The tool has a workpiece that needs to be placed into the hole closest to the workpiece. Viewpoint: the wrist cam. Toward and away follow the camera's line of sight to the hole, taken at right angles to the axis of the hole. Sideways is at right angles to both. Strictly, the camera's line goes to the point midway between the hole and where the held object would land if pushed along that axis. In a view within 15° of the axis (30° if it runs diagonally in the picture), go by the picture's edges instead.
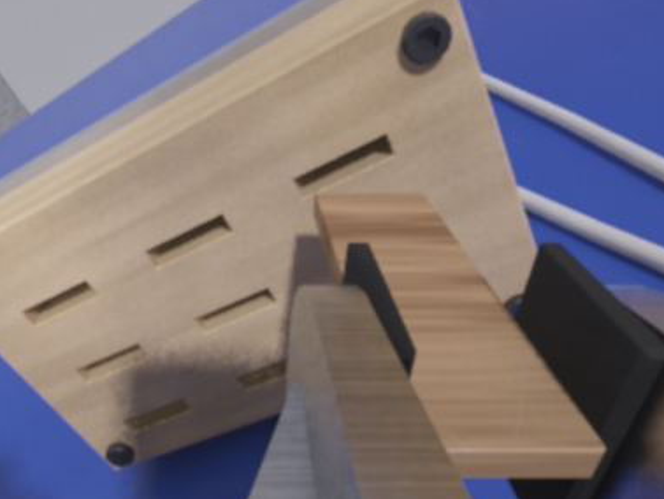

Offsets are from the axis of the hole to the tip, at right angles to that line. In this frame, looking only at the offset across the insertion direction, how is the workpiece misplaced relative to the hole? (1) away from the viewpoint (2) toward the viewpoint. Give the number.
1
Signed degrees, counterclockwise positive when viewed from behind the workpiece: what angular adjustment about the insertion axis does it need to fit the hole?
+30
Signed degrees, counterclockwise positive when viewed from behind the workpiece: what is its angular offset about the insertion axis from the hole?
-30
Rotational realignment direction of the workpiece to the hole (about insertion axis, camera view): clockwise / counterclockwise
counterclockwise
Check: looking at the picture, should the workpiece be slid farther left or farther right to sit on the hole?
Farther left
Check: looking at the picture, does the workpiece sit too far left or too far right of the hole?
Too far right
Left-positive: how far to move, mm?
1.8 mm
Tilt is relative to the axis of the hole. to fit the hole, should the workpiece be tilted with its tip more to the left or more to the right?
right
